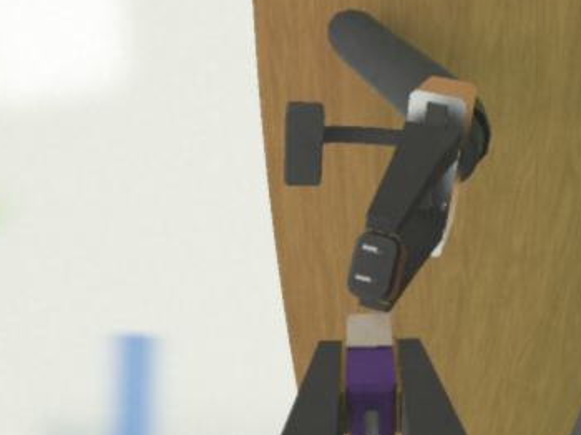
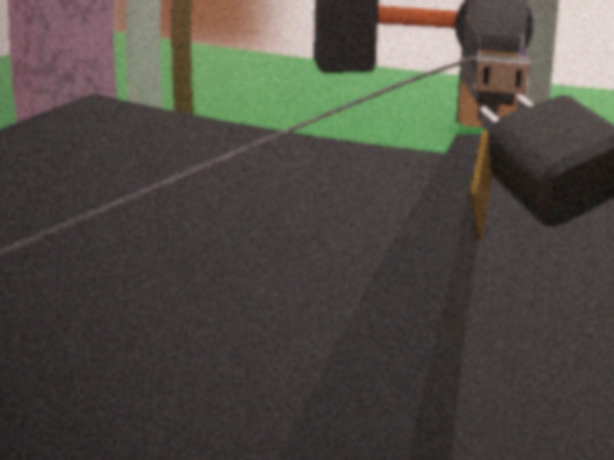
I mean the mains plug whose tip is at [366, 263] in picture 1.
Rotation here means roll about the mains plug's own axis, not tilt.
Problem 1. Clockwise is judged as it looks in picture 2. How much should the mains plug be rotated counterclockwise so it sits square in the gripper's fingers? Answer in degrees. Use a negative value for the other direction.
0
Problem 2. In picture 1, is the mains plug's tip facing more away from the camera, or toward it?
toward
